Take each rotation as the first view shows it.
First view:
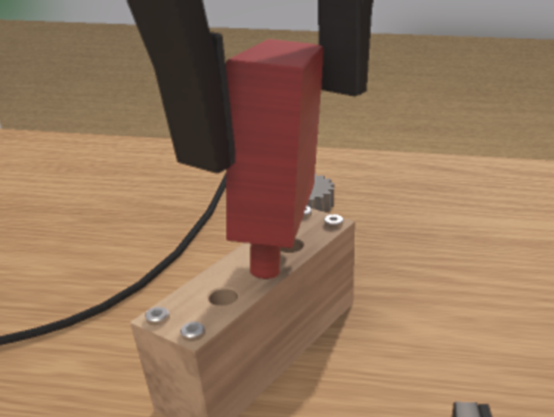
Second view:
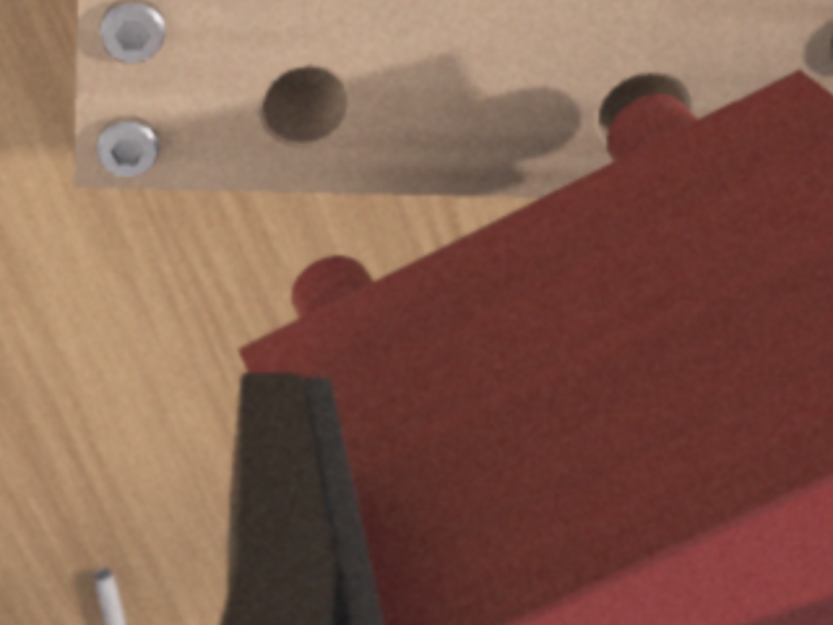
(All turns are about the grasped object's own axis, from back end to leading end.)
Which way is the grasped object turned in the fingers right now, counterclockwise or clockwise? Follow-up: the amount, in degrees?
Counterclockwise, 27.4°

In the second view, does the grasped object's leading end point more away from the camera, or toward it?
Away
